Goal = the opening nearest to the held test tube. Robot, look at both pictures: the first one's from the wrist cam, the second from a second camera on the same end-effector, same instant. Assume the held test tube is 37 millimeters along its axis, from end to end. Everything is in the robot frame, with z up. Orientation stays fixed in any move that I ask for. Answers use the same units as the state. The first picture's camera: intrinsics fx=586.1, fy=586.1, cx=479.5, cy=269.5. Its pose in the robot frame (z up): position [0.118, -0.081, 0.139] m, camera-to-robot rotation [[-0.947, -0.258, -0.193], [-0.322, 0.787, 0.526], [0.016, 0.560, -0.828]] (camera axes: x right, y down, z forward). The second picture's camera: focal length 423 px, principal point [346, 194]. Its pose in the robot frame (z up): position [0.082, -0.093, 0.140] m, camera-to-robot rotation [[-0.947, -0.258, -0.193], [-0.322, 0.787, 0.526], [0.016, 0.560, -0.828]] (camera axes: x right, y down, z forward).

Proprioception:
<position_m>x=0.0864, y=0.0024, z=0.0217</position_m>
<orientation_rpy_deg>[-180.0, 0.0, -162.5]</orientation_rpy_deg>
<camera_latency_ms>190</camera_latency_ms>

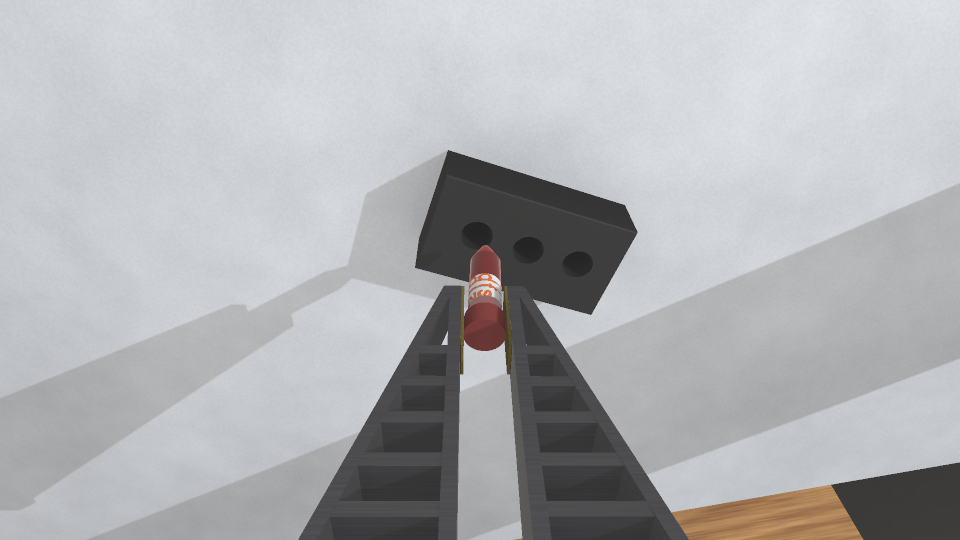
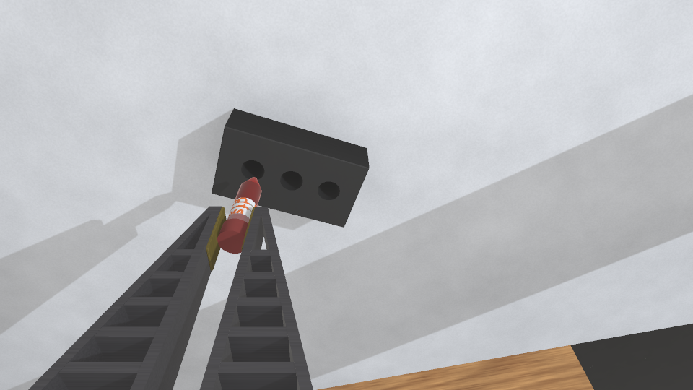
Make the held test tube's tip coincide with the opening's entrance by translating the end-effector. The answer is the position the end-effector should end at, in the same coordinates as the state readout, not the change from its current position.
x=0.0882, y=0.0046, z=0.0122
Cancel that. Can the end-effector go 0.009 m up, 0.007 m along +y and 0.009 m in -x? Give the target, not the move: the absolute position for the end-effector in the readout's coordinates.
x=0.0774, y=0.0094, z=0.0307
